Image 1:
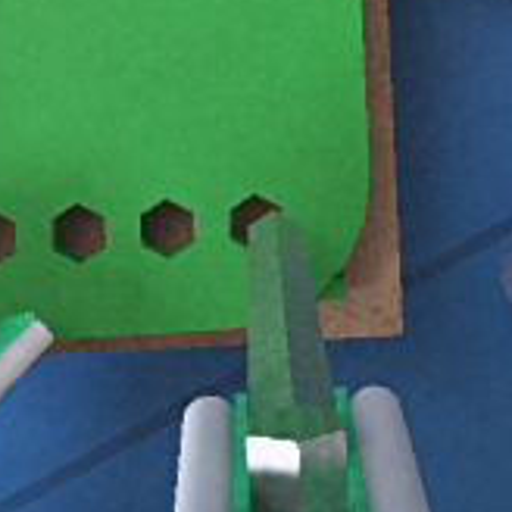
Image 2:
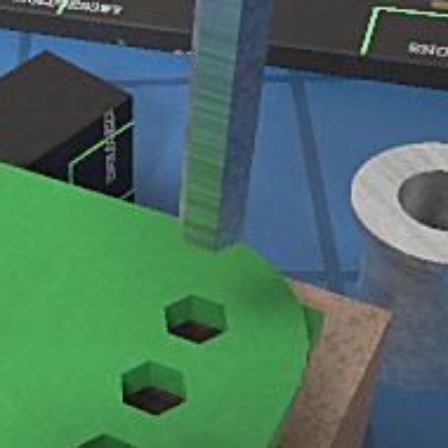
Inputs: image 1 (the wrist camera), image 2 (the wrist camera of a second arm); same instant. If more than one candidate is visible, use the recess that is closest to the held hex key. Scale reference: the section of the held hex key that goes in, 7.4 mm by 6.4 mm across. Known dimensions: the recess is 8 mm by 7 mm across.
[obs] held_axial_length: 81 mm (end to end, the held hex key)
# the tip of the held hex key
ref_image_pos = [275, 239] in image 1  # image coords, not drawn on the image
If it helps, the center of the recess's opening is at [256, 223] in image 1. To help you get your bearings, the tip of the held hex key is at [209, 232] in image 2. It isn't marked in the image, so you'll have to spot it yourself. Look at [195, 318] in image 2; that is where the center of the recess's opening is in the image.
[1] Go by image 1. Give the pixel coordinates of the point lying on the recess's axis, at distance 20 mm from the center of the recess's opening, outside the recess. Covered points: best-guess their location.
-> [256, 250]
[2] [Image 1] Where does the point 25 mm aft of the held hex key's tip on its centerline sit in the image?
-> [280, 288]
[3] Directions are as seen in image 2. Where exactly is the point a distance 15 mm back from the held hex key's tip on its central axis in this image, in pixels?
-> [220, 127]
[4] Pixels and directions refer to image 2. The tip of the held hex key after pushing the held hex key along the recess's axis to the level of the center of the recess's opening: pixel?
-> [204, 306]
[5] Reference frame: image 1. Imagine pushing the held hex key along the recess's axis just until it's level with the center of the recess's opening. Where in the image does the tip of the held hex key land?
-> [273, 223]
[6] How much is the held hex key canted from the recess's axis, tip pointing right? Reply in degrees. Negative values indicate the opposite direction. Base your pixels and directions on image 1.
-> -0.1
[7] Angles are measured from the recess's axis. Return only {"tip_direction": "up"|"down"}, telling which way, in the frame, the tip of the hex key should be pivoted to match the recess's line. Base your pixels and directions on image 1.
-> {"tip_direction": "down"}
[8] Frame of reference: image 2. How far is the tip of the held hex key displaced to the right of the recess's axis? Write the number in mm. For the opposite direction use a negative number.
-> 1.0
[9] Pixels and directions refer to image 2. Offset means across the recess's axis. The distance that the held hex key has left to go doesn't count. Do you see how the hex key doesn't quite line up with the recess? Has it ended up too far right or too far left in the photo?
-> It's ended up too far right.
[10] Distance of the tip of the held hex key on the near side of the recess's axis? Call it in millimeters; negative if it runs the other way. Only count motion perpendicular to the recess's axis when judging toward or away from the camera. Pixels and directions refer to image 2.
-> -2.1
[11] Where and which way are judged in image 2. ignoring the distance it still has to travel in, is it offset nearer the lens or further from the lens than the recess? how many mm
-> further from the lens, 2.1 mm
